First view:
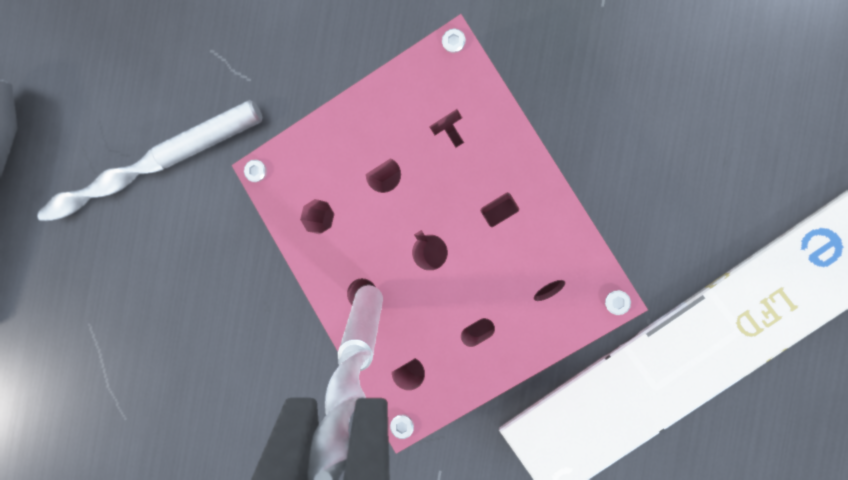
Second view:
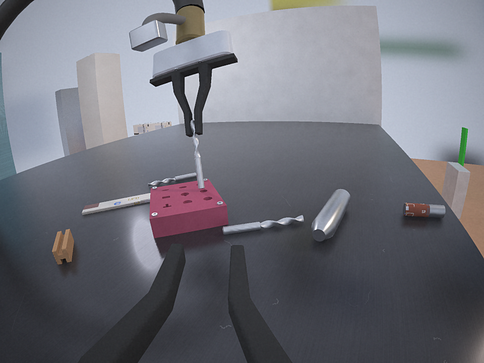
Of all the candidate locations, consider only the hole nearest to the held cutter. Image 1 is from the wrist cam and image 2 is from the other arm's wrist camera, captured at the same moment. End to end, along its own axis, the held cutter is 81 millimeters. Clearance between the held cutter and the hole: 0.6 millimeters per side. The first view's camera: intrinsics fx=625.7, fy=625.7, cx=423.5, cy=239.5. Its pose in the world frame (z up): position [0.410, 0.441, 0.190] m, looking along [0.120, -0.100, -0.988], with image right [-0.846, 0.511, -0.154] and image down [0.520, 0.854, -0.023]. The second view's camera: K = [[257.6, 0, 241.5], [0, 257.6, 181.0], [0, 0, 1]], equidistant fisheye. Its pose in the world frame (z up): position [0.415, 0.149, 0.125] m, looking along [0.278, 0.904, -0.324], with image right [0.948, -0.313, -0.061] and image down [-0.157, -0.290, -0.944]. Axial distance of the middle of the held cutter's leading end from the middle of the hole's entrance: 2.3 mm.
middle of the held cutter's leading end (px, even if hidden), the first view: x=369, y=297
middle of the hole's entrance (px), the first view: x=362, y=293
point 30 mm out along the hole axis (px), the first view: x=329, y=302
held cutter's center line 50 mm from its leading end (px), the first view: x=347, y=387
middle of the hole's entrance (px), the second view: x=203, y=190
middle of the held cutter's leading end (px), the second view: x=201, y=188
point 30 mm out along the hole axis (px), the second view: x=200, y=166
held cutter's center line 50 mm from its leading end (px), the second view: x=196, y=146
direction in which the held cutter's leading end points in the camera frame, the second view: [0.14, 0.99, 0.01]
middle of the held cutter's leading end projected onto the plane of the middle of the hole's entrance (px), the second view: x=201, y=190
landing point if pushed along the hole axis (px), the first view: x=371, y=297
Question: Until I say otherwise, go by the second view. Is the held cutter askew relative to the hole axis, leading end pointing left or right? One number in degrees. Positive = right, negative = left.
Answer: 1
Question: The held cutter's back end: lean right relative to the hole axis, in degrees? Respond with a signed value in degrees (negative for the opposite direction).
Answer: -1
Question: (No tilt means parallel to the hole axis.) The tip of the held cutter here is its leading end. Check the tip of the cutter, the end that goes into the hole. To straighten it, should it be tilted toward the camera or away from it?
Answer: Away from it
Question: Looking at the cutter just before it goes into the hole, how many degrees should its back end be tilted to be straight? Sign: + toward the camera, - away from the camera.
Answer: +19°
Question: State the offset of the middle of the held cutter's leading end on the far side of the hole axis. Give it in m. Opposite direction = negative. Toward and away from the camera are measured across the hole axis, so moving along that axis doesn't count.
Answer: 0.0019
